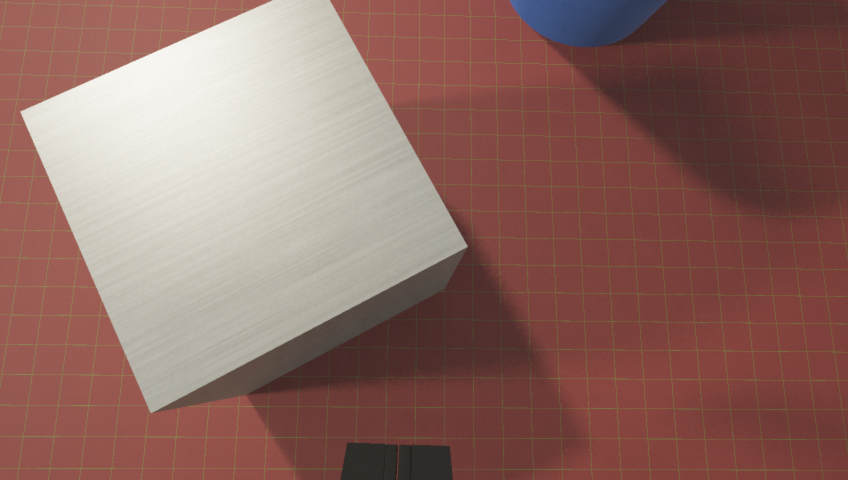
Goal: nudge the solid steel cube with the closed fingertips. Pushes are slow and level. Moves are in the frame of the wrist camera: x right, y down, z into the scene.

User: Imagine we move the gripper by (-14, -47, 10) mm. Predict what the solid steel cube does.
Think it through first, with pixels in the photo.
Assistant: The push goes from (397, 464) to (331, 217).
In the photo, it goes mostly up.
The center of mass is at (276, 219). Projected to the push's height, it's at (258, 197).
The push's line passes right of the center of mass.
Pushing up, right of the center of mass, turns it counterclockwise.
Answer: It slides, and turns counterclockwise by about 10° (seen from above).

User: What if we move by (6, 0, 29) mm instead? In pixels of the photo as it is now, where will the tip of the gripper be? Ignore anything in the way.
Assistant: (428, 418)

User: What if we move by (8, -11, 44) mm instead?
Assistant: (435, 359)

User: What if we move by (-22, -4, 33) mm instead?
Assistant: (315, 394)
